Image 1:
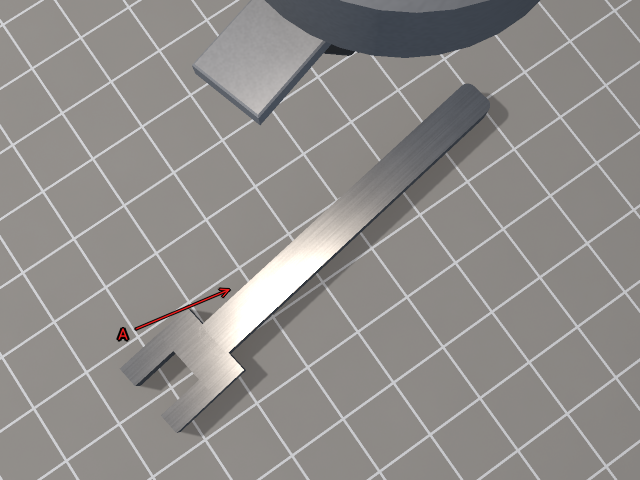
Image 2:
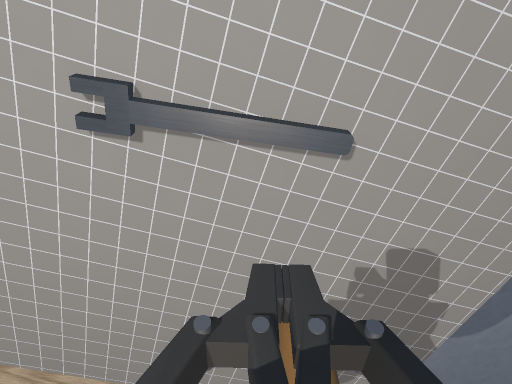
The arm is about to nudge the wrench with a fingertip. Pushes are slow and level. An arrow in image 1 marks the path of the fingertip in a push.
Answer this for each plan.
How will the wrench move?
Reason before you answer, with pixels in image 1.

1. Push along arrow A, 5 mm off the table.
Center of mass: (304, 257)
Path: (136, 328) to (228, 289)
The line of the push goes through the center of mass.
That leaves almost no lever to turn it.
Answer: It slides along with almost no turn.
